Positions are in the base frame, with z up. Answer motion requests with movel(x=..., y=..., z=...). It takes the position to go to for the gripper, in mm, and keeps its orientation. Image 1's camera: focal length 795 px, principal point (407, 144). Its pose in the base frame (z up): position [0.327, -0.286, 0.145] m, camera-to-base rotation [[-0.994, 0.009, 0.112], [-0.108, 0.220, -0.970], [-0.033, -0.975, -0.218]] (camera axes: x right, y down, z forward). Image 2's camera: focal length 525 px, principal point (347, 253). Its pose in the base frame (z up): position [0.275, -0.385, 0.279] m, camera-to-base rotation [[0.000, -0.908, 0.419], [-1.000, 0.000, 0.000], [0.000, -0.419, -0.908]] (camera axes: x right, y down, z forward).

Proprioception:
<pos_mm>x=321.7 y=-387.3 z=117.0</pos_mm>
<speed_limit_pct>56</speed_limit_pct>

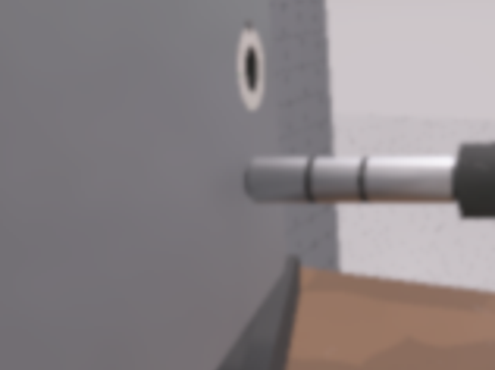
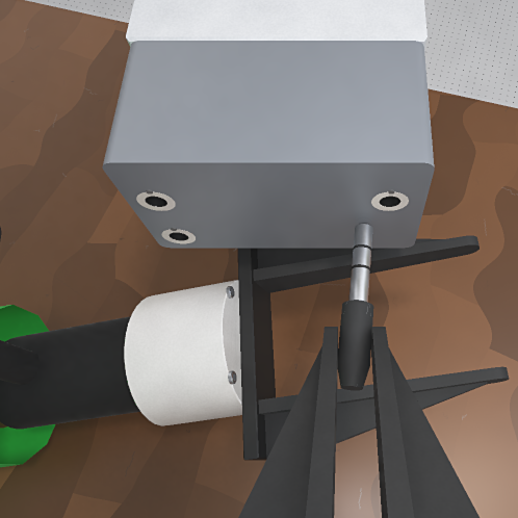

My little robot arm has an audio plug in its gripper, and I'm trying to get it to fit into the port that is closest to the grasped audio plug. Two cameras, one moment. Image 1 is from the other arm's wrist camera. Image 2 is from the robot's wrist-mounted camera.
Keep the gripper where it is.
movel(x=321.7, y=-387.3, z=117.0)
